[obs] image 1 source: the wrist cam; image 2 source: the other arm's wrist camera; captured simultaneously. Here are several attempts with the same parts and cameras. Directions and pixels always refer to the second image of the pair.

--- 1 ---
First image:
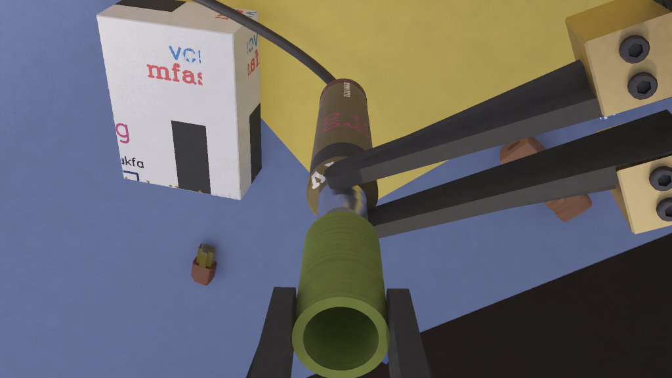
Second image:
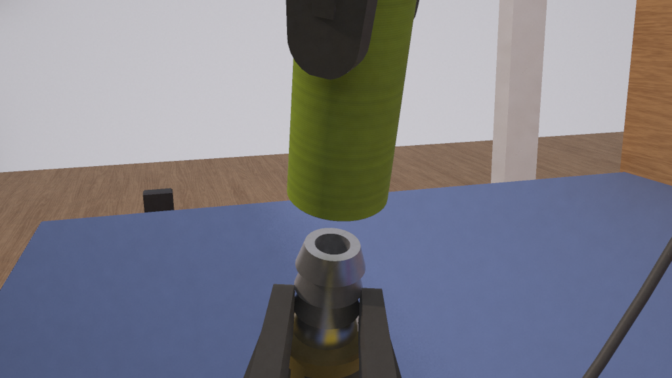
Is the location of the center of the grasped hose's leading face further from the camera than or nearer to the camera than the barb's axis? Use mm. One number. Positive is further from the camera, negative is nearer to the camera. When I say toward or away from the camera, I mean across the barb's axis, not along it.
0

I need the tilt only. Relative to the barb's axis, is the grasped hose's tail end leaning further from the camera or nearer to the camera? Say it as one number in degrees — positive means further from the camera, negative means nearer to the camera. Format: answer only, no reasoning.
0.0
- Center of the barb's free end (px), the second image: (332, 243)

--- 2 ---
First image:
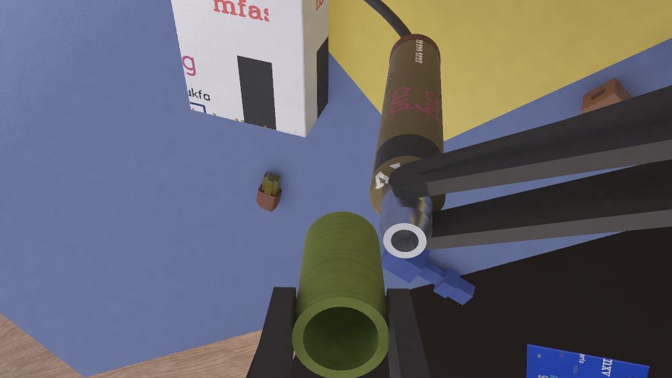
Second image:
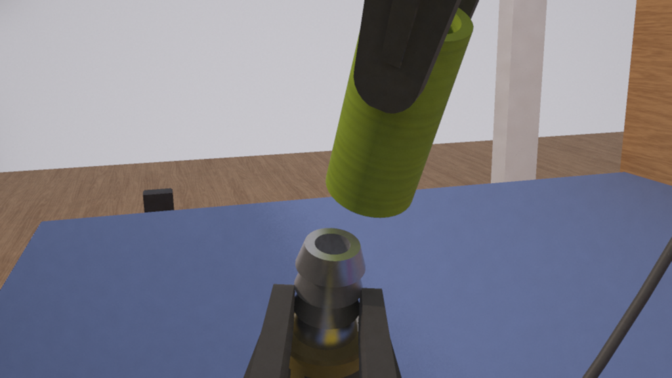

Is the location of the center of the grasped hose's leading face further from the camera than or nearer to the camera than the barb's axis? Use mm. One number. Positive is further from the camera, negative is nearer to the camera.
+13

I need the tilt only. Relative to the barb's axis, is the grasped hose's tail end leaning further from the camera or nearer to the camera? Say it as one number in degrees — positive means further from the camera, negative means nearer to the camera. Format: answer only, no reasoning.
-9.2
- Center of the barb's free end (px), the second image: (332, 243)

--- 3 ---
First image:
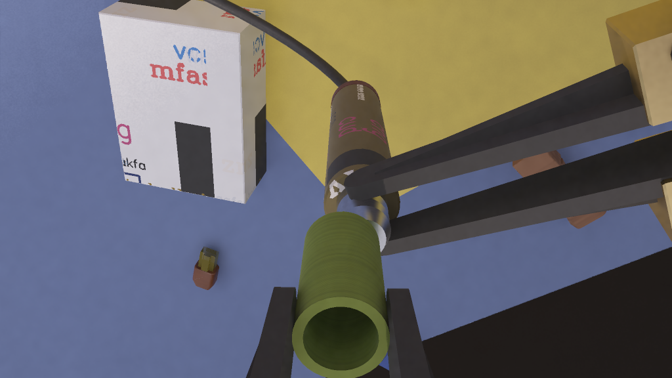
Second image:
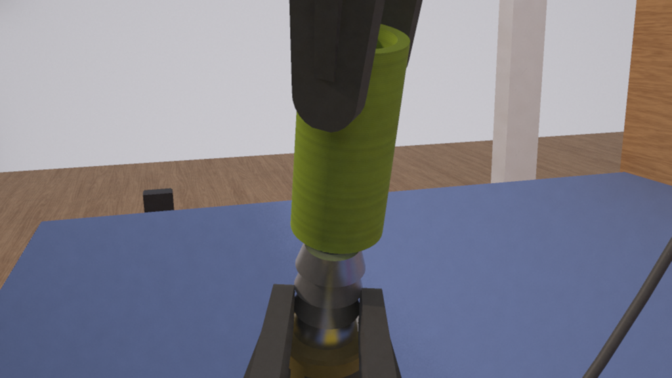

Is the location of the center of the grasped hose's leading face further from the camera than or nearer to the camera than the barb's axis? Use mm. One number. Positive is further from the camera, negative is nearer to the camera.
+5

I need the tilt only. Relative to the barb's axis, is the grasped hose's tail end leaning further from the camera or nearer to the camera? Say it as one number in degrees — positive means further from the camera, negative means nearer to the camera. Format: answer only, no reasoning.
0.0
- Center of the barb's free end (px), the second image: (332, 243)
